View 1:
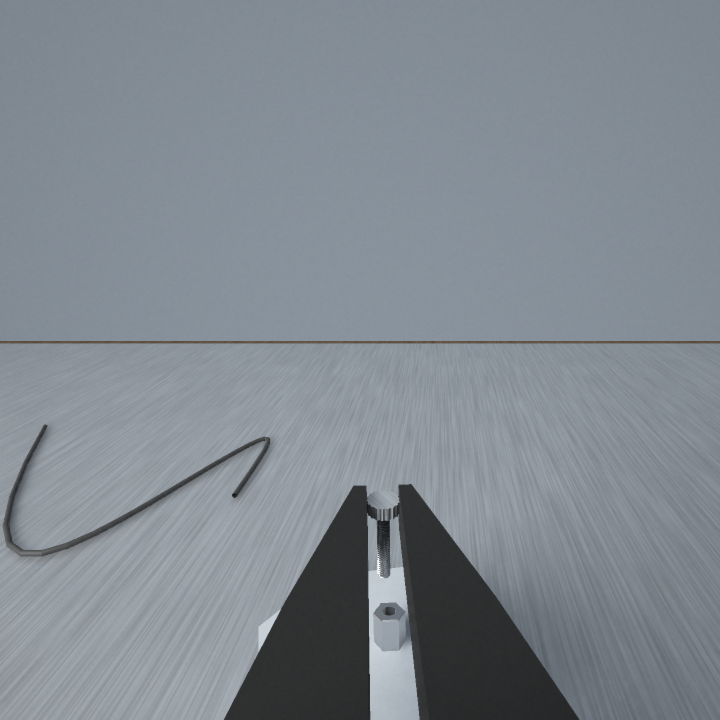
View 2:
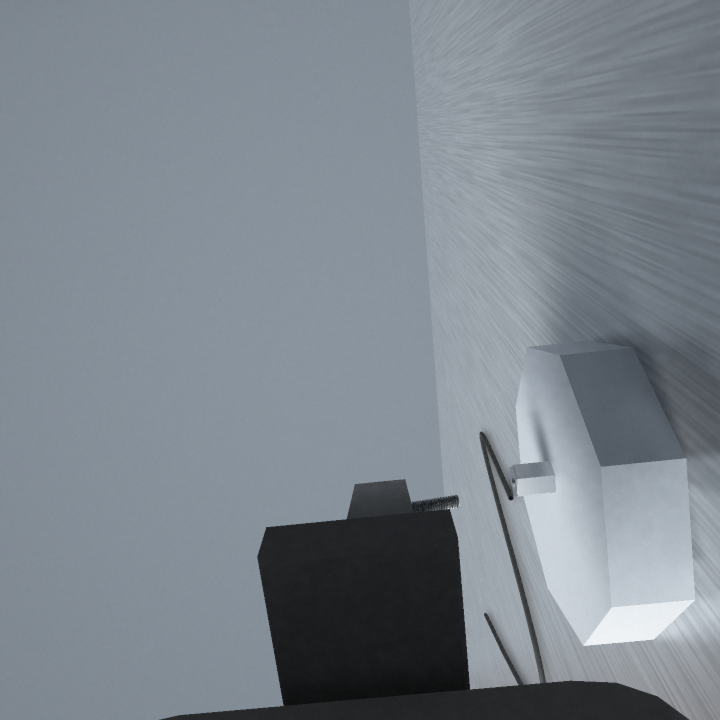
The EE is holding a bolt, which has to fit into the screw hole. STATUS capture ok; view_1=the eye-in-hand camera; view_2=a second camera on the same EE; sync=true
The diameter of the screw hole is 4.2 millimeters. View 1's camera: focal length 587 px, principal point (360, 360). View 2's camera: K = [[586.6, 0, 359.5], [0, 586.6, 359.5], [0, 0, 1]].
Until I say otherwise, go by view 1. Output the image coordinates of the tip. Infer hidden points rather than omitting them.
(383, 574)
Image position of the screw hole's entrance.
(389, 611)
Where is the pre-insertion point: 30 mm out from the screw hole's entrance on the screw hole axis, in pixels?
(387, 526)
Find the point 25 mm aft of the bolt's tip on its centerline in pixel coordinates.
(383, 504)
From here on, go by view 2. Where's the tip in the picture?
(458, 501)
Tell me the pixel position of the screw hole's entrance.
(513, 480)
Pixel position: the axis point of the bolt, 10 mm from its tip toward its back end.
(424, 506)
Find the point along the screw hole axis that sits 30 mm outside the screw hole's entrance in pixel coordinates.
(413, 490)
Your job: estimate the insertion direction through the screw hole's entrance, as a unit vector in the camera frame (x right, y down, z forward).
[0.99, -0.11, -0.03]
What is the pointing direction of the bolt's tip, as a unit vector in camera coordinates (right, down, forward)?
[0.99, -0.13, 0.08]
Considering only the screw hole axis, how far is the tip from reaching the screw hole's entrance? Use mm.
17.4 mm
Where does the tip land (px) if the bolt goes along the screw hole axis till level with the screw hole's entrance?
(518, 495)
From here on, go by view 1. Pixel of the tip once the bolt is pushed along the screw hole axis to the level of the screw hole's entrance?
(384, 624)
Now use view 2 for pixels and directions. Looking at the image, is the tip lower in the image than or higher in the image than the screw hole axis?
Lower
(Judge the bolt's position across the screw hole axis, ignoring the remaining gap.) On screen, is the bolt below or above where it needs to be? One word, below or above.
below
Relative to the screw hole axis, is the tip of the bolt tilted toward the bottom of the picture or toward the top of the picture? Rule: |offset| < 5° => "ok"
ok
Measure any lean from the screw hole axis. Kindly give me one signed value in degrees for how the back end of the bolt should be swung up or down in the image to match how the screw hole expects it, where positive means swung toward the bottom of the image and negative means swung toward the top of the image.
-3°
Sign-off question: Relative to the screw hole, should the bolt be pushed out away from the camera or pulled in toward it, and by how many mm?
Out away from the camera, 4.5 mm
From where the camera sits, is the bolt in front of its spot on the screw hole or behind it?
in front
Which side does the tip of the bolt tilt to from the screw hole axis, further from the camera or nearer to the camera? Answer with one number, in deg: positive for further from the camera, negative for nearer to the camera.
6
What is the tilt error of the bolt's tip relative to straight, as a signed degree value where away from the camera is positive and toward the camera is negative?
+6°
